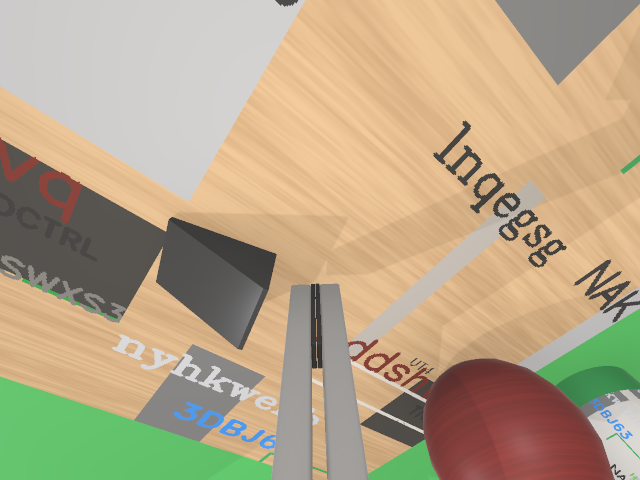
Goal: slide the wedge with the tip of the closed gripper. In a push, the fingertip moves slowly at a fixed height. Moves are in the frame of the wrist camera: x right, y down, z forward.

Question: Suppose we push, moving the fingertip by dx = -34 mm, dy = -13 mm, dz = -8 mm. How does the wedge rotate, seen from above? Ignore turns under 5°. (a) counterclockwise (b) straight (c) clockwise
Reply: a
